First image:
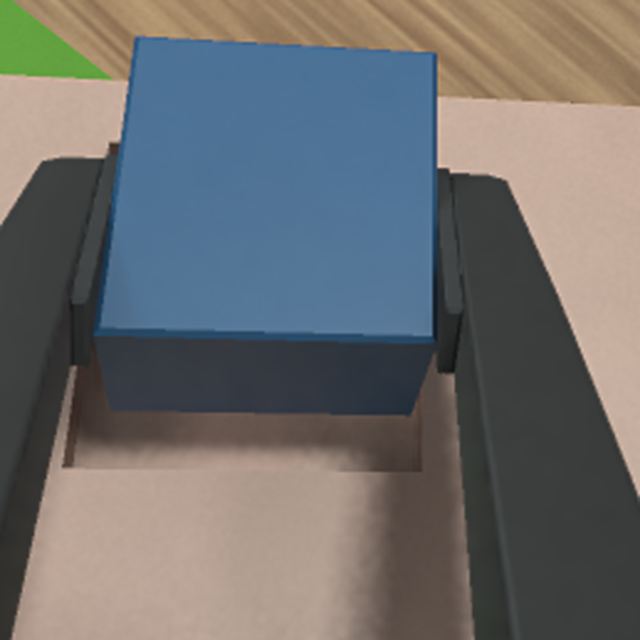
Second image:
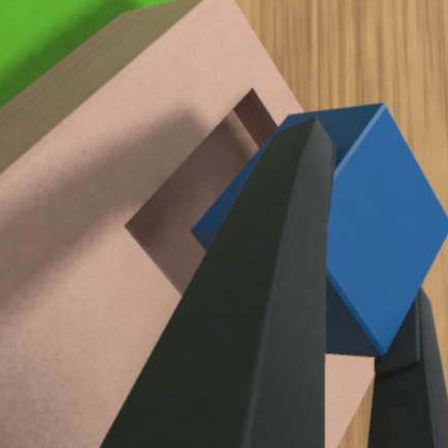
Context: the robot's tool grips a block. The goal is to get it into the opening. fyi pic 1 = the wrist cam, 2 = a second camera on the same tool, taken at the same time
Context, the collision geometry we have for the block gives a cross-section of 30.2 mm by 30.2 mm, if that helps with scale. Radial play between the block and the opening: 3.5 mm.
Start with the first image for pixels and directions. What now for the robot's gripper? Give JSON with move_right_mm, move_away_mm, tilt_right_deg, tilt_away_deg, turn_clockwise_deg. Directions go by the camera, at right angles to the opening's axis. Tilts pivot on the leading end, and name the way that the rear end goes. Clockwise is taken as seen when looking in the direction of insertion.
{"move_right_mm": -1.4, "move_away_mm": 0.1, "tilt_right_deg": 0, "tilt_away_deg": 0, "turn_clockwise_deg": 0}
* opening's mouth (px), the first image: (257, 298)
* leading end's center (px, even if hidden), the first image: (272, 272)
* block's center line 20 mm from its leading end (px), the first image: (278, 196)
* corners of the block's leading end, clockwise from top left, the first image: (149, 144), (408, 155), (405, 411), (116, 407)
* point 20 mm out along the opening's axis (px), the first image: (261, 227)
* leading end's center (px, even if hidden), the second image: (283, 229)
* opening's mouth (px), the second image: (248, 224)
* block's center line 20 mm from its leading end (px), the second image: (368, 227)
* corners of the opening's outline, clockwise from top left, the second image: (252, 87), (341, 223), (244, 371), (123, 226)
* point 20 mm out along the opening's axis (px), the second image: (329, 221)
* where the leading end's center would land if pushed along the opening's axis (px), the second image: (252, 230)
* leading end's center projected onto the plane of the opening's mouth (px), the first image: (270, 299)
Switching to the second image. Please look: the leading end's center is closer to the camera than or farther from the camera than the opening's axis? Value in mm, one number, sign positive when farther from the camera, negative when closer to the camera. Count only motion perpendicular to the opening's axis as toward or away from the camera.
1
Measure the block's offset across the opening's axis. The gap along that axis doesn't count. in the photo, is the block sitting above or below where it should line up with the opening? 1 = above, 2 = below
2
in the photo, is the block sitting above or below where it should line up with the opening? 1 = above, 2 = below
2
